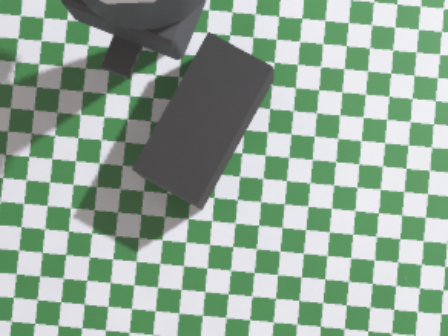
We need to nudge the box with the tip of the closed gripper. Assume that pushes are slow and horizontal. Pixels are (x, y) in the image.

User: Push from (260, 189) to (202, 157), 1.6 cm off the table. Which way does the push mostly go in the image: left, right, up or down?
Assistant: left

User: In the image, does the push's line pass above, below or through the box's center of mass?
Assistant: Below it

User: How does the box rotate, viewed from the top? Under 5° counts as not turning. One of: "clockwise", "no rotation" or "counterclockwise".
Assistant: clockwise
